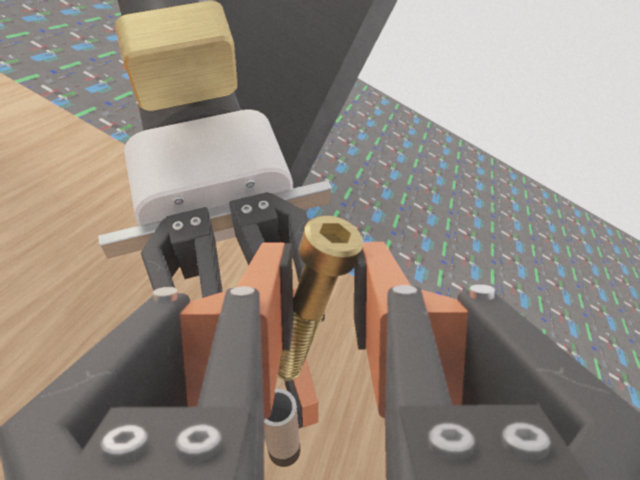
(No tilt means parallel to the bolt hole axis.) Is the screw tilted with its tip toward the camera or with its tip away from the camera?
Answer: It's tilted 8° with its tip toward the camera.
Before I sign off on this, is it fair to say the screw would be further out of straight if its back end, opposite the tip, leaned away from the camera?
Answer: Yes
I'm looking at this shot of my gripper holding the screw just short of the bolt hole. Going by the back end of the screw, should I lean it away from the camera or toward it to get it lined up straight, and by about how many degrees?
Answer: Toward the camera, 8°
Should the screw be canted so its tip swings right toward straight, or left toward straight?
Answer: Right
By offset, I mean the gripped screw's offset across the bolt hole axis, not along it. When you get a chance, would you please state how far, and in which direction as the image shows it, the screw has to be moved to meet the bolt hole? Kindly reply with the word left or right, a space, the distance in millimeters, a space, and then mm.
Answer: left 4.8 mm
